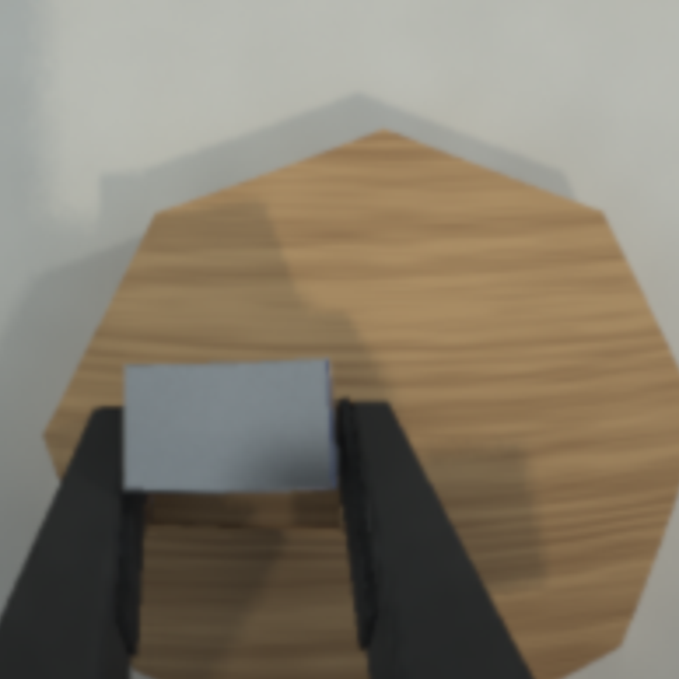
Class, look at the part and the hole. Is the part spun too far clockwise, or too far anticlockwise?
anticlockwise
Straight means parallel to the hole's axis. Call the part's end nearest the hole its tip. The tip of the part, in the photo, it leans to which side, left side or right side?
right
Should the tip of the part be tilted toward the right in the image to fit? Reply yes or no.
no
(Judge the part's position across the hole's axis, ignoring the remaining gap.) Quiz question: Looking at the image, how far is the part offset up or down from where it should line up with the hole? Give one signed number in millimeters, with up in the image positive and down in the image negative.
+4 mm
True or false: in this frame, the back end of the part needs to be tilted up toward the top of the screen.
False
